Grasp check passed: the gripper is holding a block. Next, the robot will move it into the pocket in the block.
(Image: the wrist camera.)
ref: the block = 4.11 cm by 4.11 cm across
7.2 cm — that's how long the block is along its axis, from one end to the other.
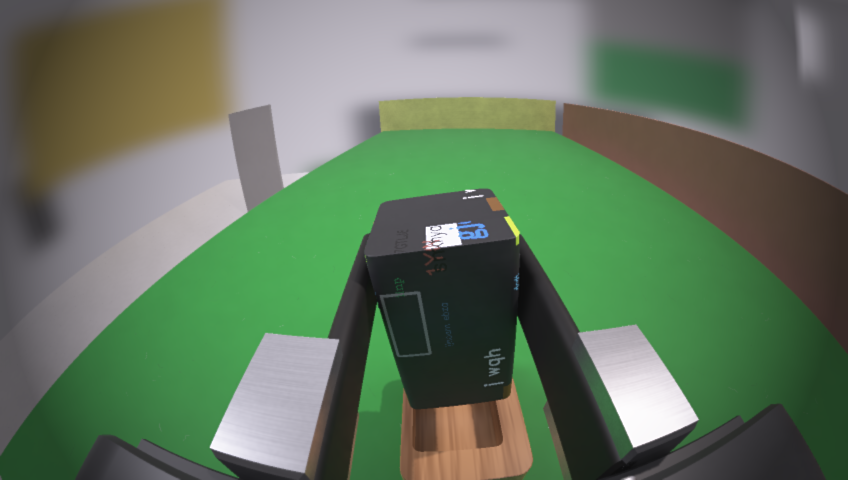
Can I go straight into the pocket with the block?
No. Tilt the block's top 5.4° right, pivoting on its leading end. Move the block 1 mm right and 6 mm toward the camera. Then slide it straight in.

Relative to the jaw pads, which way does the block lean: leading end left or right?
Right
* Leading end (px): [456, 367]
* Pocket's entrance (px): [455, 413]
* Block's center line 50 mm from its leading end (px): [445, 274]
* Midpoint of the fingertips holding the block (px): [443, 257]
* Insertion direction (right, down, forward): [0.05, 0.90, 0.44]
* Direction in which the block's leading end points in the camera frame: [0.14, 0.89, 0.44]
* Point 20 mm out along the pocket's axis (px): [457, 391]
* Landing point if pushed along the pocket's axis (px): [454, 403]
